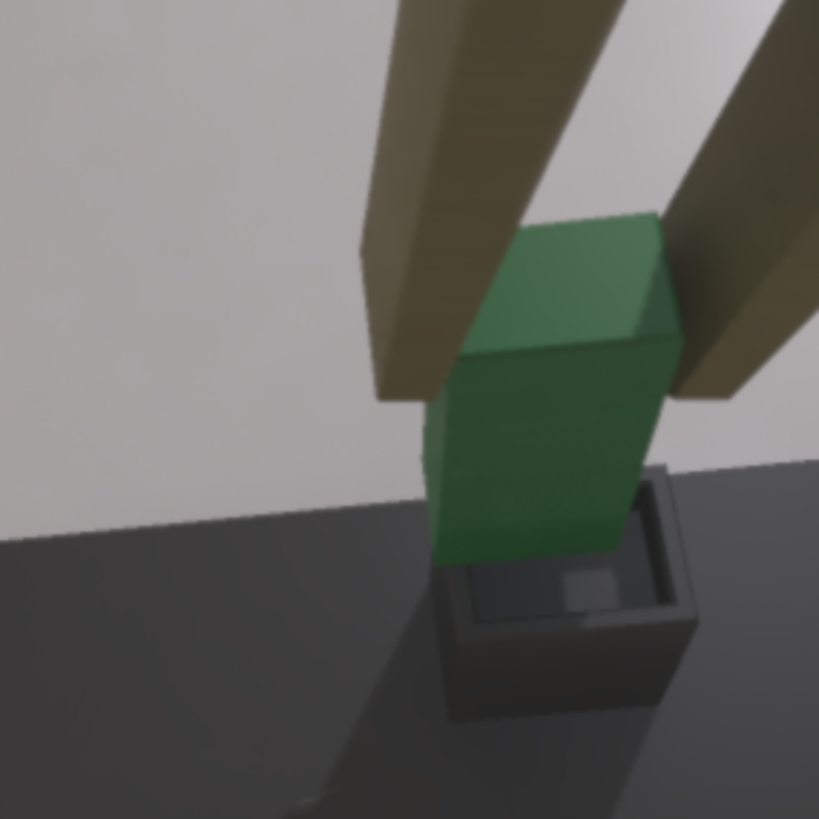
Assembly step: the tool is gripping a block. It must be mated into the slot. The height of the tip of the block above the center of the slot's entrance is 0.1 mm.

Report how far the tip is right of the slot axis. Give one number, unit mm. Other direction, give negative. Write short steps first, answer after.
Tip at (516, 506), slot at (564, 550)
Gap along the axis ≈ 0.1 mm
Pushed straight in, it lands at (516, 507)
Its miss has a component of 56.0 px left
Scale that way ≈ 10.07 px/mm
Offset = 56.0 / 10.07 = 5.6 mm
Answer: -5.6
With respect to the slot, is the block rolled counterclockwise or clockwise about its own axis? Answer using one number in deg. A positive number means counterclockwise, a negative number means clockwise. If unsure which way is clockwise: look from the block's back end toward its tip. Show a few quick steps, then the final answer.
Across its tip, its midline runs from (432, 514) to (601, 499)
Matched to the slot, that would run from (432, 514) to (601, 498)
So it's rolled about 1° clockwise
Answer: -1
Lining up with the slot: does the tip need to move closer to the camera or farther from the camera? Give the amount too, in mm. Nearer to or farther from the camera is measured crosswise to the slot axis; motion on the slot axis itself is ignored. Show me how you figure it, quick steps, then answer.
Tip at (516, 506), slot at (564, 550)
Gap along the axis ≈ 0.1 mm
Pushed straight in, it lands at (516, 507)
Its miss has a component of 33.4 px farther from the camera
Scale that way ≈ 8.86 px/mm
Offset = 33.4 / 8.86 = 3.8 mm
Answer: 3.8 mm closer
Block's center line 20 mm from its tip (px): (532, 413)
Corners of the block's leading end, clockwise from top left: (426, 465), (592, 450), (610, 549), (438, 564)
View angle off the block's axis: 26 deg
